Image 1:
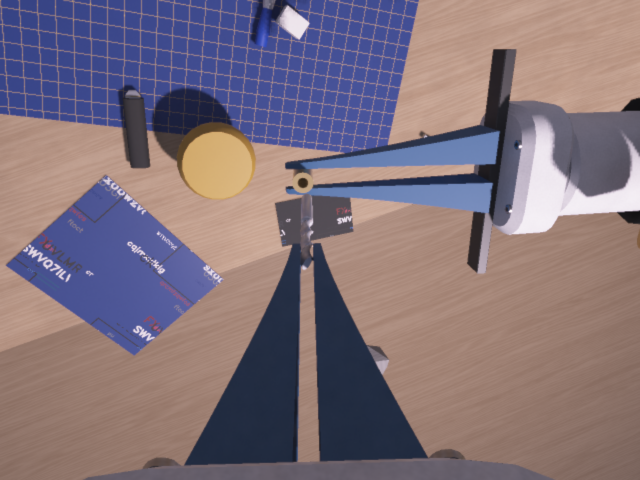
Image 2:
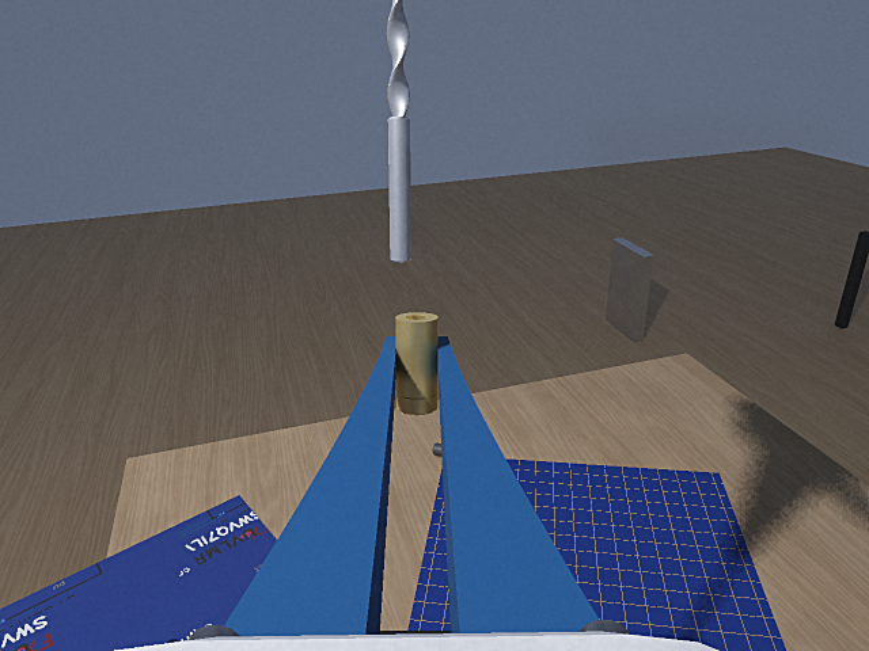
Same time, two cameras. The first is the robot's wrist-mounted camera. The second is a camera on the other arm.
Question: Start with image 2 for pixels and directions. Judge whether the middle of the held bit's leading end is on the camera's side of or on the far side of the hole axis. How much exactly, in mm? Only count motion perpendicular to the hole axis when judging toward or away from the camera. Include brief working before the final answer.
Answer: Image 2: leading end at (400, 261), hole at (416, 317)
Image 1: leading end at (306, 198), hole at (302, 182)
Let g be the gap along the axis, d the offset away from image 2's camera, and s the offset to the right in image 2
s ≈ -3.8 mm
In image 2 it looks 13.3 mm out along the axis: 0.97 g + 0.23 d = 13.3
In image 1 it looks 2.0 mm across the axis (right is positive): -1.0 d - 0.06 s = 2.0
Solving: g = 14.1 mm, d = -1.8 mm
Answer: Camera's side, 1.8 mm
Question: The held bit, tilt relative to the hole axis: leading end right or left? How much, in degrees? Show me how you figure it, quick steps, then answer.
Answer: Leading end at (400, 261)
50 mm back along its center line: (398, 36)
If it were straight, that would be at (398, 36)
The difference has a component of 0.0 px right
At about 4.54 px/mm, that's 0.0 / 4.54 = 0.0 mm
Its rear end leans asin(0.0 / 50) = 0° that way
Answer: 0°
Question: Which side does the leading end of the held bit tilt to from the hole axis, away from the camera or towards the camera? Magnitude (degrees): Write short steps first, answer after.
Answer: If it were straight, the held bit would be seen about 82° from end-on
It's seen about 82° from end-on
Its rear end leans 82 - 82 = 0°
Answer: 0°
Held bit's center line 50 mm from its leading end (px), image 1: (306, 237)
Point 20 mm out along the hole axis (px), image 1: (302, 194)
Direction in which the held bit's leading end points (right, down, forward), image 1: [-0.03, -0.38, 0.93]
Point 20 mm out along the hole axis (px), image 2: (416, 236)
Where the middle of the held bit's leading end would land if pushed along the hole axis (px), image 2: (401, 318)
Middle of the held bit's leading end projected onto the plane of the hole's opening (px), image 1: (306, 190)
